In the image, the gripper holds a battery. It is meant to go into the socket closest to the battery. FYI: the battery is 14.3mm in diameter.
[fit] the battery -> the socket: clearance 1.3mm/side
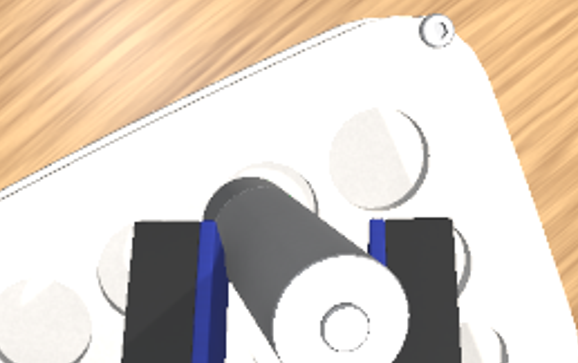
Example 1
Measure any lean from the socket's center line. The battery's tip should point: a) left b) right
b
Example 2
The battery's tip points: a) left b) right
a
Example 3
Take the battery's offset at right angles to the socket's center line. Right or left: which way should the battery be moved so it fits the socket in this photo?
right
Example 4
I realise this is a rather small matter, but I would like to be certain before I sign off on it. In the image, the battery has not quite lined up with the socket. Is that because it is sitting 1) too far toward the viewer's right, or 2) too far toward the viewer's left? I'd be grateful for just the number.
2
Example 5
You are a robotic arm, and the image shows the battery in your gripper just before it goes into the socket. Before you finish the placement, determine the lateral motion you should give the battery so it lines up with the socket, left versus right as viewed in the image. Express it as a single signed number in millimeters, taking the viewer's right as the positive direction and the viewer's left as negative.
+3.5 mm
